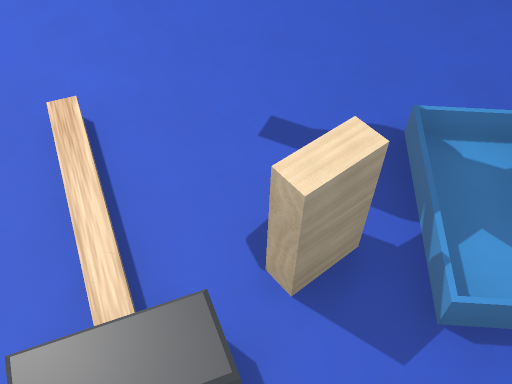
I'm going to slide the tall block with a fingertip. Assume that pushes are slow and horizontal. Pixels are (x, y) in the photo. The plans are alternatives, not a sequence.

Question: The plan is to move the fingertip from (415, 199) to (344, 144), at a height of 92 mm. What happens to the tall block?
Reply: It starts to tip over.

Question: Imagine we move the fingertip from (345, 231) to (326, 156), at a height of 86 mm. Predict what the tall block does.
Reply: It starts to tip over.
